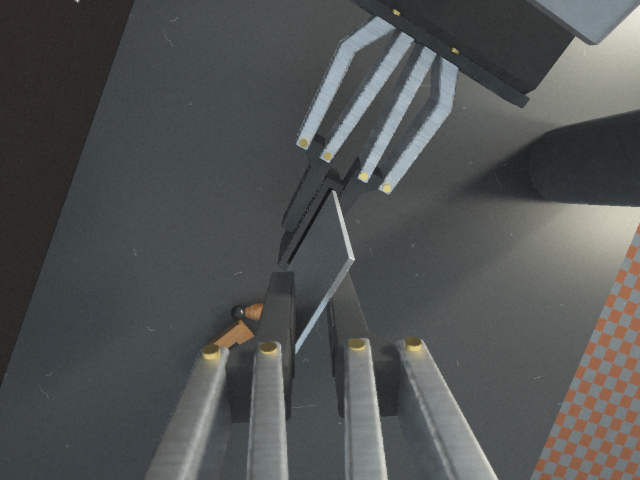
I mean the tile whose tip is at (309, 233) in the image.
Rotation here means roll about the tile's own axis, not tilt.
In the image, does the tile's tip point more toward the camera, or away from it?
Away

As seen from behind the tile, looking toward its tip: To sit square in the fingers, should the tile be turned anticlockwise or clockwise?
Anticlockwise

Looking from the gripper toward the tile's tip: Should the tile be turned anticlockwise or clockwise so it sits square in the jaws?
Anticlockwise
